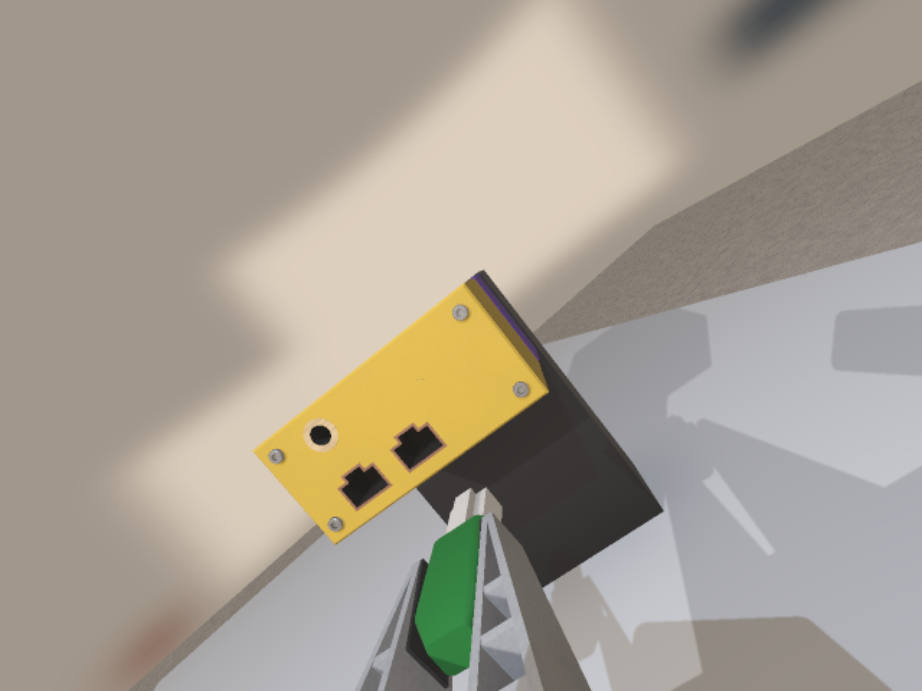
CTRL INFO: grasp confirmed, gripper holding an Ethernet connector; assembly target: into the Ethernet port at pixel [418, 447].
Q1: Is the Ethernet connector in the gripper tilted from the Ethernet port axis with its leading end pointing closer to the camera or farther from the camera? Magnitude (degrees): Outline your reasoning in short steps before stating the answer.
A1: If it were straight, the Ethernet connector would be seen about 30° from end-on
It's seen about 33° from end-on
Its tail end leans 33 - 30 = 3° farther from the camera, so its leading end points closer to the camera
Final answer: 3 deg closer
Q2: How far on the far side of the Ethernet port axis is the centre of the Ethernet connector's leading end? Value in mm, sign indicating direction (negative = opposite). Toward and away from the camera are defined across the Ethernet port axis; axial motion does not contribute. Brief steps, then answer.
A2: Leading end at (476, 508), Ethernet port at (418, 447)
Gap along the axis ≈ 11.7 mm
Pushed straight in, it lands at (478, 486)
Its miss has a component of 20.8 px farther from the camera
Scale that way ≈ 3.3 px/mm
Offset = 20.8 / 3.3 = 6.3 mm
Final answer: +6.3
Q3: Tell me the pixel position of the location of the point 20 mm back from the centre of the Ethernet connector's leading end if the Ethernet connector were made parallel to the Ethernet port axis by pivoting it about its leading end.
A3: (470, 558)
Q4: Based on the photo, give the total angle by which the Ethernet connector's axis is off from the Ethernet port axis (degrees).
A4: 2
